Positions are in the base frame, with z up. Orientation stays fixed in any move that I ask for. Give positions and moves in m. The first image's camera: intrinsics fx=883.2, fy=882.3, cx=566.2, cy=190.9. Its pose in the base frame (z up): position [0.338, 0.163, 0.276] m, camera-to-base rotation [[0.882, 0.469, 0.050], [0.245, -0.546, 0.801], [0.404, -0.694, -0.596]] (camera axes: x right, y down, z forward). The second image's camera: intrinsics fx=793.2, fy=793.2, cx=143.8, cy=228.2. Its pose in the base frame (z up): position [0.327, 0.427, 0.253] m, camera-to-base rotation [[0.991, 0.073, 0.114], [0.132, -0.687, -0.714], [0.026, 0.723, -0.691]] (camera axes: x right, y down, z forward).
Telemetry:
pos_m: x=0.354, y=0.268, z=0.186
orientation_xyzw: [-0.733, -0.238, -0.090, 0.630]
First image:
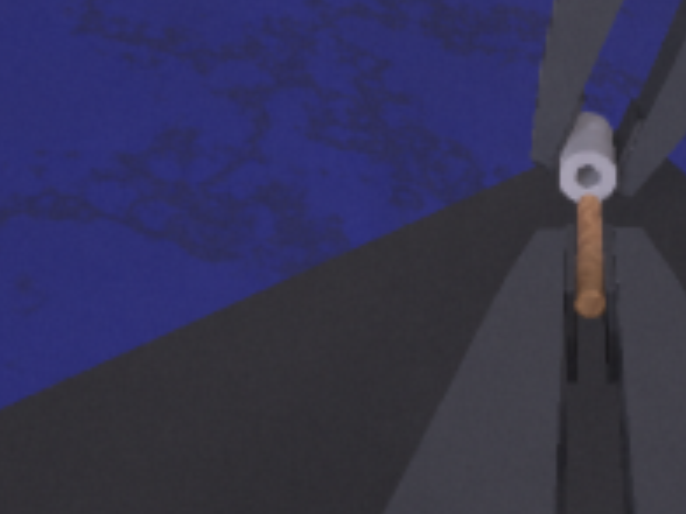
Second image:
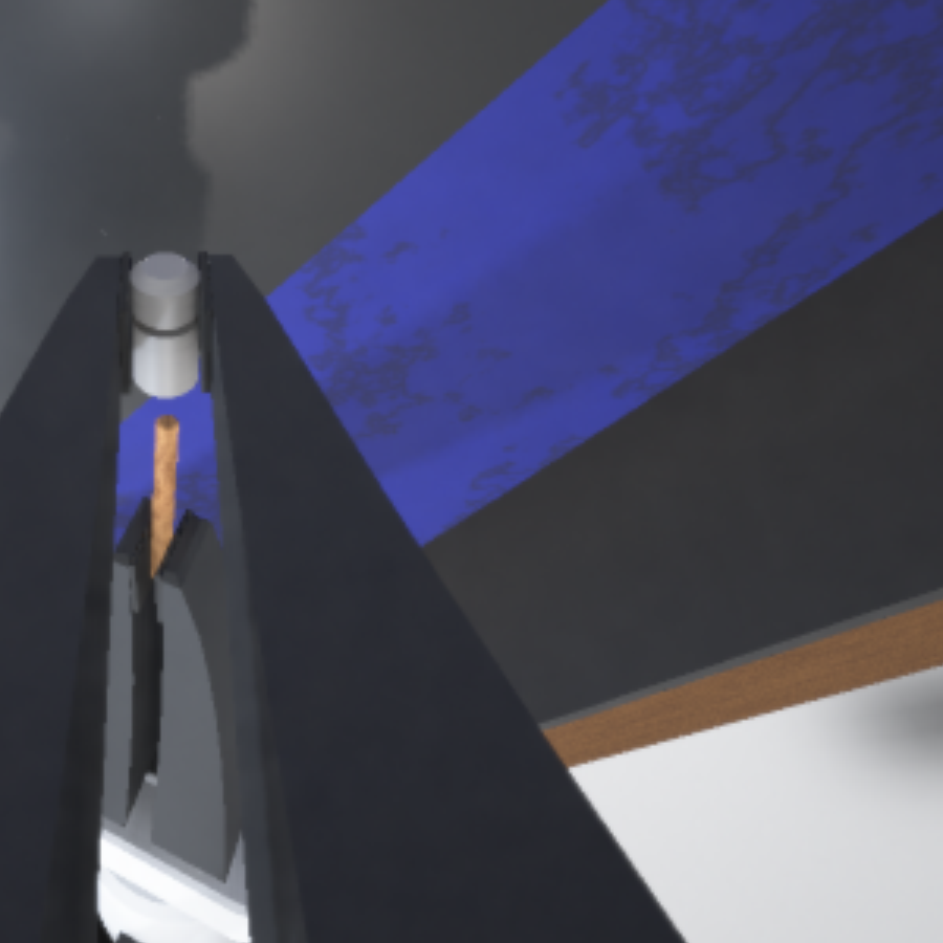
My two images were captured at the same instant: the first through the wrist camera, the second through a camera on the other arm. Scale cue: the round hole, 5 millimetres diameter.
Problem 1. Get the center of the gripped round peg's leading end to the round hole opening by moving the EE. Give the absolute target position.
x=0.352, y=0.279, z=0.183

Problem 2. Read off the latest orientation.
[-0.733, -0.238, -0.090, 0.630]
